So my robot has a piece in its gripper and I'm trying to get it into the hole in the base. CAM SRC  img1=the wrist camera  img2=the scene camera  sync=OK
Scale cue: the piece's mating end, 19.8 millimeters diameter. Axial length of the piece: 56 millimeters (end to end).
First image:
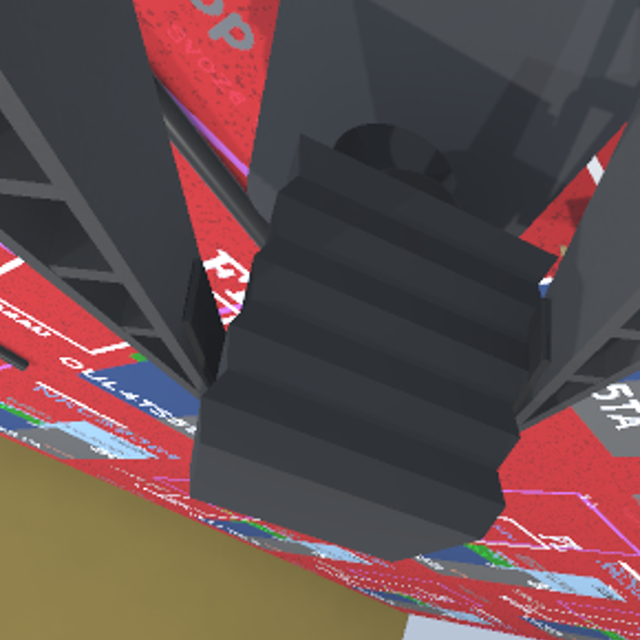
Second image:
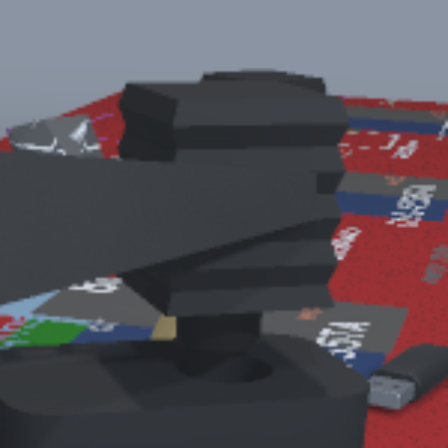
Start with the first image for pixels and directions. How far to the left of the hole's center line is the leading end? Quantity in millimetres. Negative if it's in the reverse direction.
-4

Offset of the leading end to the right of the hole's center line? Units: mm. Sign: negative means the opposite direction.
4

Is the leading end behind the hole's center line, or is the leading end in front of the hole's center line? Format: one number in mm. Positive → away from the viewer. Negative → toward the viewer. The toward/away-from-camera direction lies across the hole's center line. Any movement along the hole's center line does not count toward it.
0
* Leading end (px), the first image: (408, 211)
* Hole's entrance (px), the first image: (393, 178)
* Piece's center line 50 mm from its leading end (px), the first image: (329, 476)
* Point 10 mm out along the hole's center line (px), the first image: (377, 224)
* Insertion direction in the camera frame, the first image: [0.27, -0.92, 0.29]
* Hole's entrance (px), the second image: (224, 367)
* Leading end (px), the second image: (218, 341)
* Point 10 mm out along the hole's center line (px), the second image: (227, 326)
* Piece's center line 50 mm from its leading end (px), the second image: (228, 119)
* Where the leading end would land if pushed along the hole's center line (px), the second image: (216, 362)
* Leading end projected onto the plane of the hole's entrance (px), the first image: (416, 188)
